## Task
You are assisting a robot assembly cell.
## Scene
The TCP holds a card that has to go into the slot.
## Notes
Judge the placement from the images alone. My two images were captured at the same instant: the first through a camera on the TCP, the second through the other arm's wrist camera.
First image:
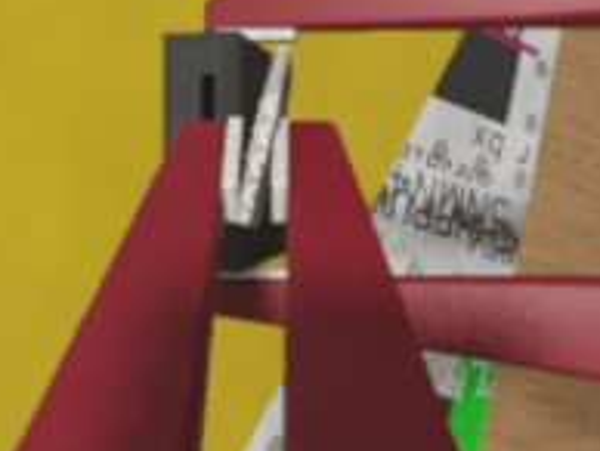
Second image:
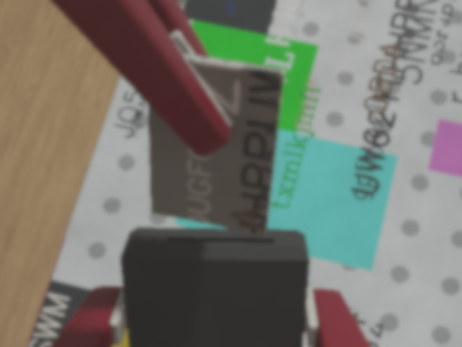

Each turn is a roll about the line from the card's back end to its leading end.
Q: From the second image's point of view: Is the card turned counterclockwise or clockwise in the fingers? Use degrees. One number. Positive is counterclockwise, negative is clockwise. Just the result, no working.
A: -13
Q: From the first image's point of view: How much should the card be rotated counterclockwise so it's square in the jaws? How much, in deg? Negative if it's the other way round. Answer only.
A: 13
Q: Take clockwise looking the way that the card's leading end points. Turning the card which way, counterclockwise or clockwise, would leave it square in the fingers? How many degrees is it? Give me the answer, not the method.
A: Counterclockwise, 13°
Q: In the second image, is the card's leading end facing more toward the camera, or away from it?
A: Away
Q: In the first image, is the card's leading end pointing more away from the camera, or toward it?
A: Away
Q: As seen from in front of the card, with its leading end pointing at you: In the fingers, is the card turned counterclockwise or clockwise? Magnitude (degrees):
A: Counterclockwise, 13°
